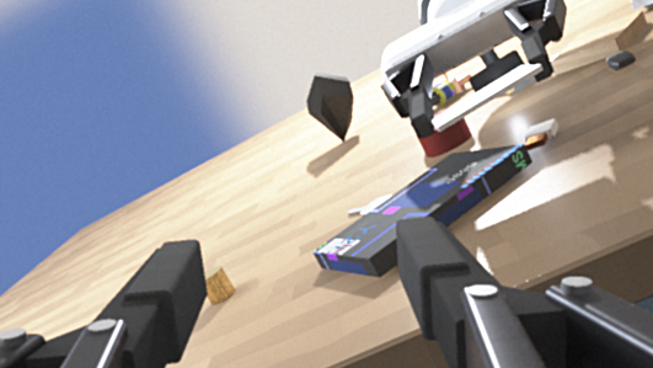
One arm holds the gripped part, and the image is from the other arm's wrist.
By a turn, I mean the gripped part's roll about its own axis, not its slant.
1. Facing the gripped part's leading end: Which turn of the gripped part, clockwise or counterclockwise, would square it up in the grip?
Clockwise
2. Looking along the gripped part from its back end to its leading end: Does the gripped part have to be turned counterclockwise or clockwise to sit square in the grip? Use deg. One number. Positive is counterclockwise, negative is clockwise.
4.0
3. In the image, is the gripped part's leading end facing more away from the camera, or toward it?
Toward
